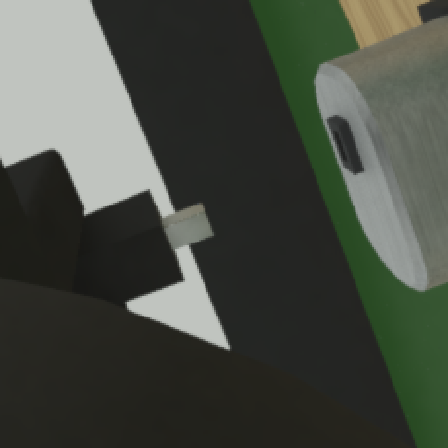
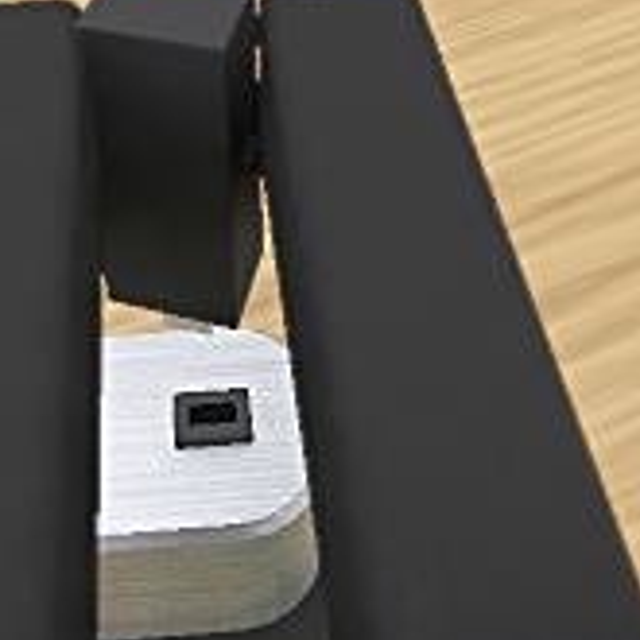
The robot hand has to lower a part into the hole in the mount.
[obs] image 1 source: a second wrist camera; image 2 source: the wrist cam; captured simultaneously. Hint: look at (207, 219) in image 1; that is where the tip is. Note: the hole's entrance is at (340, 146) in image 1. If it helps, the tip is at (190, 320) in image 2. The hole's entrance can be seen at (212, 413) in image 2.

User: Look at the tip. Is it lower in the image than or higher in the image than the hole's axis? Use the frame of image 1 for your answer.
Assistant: Lower

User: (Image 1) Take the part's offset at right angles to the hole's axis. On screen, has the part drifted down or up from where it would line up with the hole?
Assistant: Down

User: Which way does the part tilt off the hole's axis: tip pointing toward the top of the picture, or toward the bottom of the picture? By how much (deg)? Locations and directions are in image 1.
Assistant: 0 degrees

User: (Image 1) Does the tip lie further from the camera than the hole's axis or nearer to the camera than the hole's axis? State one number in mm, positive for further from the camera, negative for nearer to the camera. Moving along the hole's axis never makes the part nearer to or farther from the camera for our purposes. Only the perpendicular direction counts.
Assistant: -4.9

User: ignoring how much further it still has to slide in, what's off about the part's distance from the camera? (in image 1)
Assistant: it's too close

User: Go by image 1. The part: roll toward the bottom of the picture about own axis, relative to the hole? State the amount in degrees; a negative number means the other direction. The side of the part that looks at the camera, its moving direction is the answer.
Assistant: 21

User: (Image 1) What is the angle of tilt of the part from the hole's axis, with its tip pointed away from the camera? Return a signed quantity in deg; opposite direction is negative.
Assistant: 0

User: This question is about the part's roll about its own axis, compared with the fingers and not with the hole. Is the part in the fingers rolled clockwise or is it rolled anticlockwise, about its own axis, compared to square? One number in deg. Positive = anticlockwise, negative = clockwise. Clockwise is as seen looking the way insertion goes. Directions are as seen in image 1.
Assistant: -21
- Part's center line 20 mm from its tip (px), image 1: (101, 259)
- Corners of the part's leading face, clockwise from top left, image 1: (200, 202), (204, 211), (214, 235), (210, 226)
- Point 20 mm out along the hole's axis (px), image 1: (235, 186)
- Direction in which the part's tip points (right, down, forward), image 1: [0.93, -0.37, -0.07]
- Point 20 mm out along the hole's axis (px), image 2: (206, 314)
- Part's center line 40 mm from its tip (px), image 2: (168, 26)
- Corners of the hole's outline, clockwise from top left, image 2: (187, 405), (235, 401), (236, 422), (188, 426)
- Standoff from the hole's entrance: 26.8 mm
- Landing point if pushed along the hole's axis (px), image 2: (201, 457)
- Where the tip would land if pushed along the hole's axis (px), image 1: (354, 162)

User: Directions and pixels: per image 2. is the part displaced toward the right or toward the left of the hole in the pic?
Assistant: toward the left

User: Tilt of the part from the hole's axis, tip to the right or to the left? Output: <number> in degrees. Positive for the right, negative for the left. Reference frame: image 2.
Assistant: 0

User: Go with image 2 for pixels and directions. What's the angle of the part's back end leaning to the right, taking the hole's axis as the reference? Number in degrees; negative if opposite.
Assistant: 0
